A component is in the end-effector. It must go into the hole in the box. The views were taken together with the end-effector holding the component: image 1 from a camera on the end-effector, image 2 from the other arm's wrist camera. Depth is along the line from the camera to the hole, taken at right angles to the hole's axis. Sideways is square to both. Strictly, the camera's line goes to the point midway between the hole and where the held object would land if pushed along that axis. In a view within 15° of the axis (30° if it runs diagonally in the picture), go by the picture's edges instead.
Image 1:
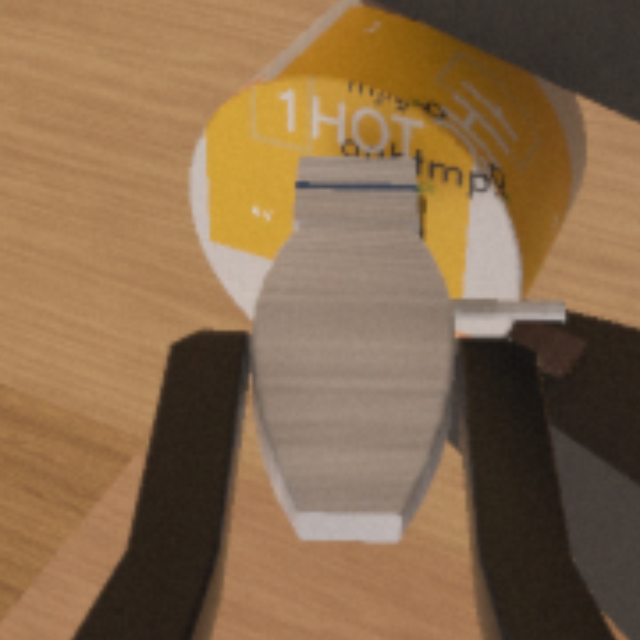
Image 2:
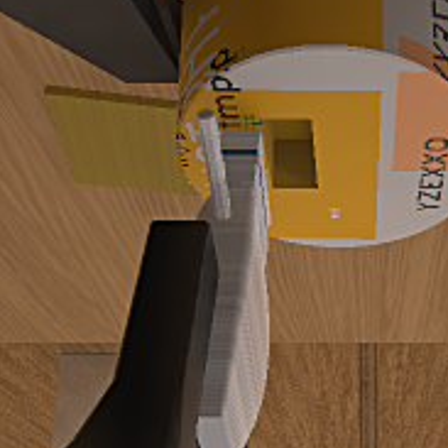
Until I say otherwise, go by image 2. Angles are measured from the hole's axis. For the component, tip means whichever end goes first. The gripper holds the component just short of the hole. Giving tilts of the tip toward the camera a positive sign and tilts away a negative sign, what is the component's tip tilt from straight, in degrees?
-23.6°
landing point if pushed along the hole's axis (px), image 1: [366, 162]

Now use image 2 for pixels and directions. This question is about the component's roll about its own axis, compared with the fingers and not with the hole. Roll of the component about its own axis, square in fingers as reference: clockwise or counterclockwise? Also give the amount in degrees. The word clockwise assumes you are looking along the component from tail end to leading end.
0.0 degrees
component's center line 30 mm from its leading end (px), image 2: [221, 379]
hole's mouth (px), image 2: [290, 156]
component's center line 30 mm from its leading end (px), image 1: [351, 440]

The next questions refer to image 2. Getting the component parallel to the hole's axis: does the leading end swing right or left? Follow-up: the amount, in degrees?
left, 2.5 degrees

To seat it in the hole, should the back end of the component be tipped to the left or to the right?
right
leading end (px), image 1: [356, 174]
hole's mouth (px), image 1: [366, 205]
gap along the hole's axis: 2.1 mm

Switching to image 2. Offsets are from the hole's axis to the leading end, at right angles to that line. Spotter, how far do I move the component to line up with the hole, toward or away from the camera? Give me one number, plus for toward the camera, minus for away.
+0.7 mm
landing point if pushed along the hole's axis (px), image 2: [248, 156]
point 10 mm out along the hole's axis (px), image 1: [317, 268]
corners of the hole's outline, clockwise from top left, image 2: [259, 118], [311, 119], [318, 188], [272, 188]
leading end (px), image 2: [248, 173]
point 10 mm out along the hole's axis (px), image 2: [288, 242]
